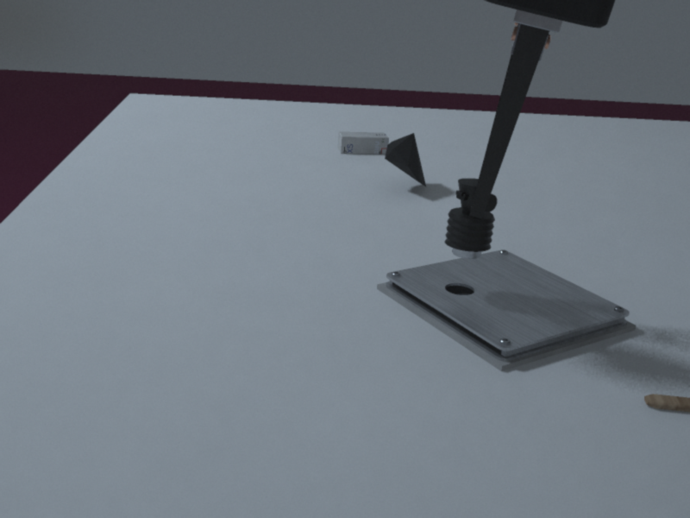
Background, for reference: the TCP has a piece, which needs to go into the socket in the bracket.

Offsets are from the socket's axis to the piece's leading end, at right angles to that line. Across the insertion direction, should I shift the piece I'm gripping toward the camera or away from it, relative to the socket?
I should shift it away from the camera.
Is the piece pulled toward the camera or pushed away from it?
pulled
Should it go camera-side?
No.
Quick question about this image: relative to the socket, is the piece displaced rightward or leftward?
It's displaced rightward.
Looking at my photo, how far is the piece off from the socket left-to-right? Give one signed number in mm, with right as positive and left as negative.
+1.2 mm
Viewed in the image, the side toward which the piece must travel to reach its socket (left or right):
Left
